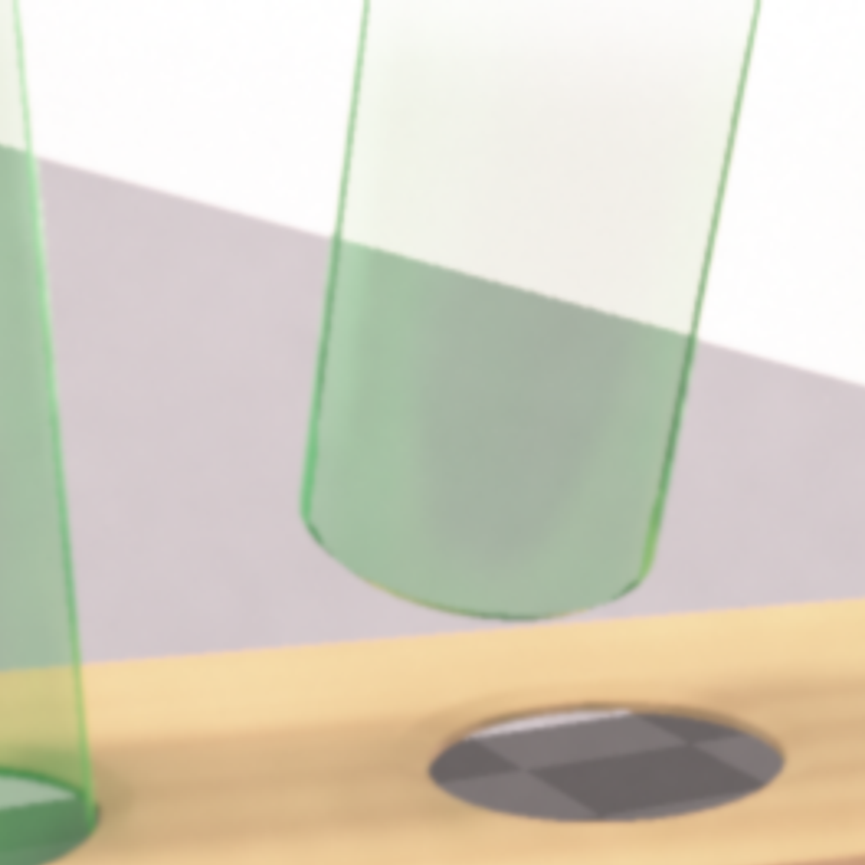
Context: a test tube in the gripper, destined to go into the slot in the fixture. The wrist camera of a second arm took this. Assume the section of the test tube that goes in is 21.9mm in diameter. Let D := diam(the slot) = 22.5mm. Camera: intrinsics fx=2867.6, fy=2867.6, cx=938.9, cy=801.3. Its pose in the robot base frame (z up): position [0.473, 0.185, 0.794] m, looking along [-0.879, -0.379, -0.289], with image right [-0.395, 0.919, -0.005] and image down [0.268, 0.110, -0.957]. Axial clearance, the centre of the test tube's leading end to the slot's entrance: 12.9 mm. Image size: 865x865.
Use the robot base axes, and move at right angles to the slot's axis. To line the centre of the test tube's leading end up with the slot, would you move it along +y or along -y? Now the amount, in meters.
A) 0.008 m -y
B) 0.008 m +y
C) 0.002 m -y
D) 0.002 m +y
B
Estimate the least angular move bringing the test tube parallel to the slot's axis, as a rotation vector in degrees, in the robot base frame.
[15, -6, -1]
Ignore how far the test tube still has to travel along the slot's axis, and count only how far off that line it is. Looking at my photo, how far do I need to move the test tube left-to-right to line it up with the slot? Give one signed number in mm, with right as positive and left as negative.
+8 mm
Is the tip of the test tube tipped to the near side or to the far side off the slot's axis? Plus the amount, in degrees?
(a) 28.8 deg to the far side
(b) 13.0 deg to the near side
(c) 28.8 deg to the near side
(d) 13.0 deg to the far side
d
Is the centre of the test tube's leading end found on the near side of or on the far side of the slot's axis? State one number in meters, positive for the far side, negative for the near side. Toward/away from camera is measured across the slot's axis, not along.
+0.003
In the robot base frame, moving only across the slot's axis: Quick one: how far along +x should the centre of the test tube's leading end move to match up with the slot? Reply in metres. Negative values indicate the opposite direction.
-0.001
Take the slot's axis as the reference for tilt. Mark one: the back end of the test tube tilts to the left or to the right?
right
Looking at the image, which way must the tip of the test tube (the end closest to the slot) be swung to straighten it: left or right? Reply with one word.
right
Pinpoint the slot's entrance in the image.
x=606, y=747
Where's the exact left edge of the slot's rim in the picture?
x=425, y=751
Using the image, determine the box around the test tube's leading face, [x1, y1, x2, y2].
[315, 461, 634, 620]
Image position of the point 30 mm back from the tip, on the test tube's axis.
x=551, y=73
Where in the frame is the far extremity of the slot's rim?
x=601, y=690
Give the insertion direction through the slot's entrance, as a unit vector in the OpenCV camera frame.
[-0.02, 0.93, 0.35]
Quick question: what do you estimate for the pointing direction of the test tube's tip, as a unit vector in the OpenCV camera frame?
[-0.22, 0.82, 0.52]
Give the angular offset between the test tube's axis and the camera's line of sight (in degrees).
61.7 deg
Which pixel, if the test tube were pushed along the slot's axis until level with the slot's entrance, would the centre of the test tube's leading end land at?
x=484, y=734
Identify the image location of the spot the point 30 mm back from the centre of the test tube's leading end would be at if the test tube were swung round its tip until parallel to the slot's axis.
x=458, y=37
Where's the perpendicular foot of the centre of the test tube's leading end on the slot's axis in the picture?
x=602, y=548
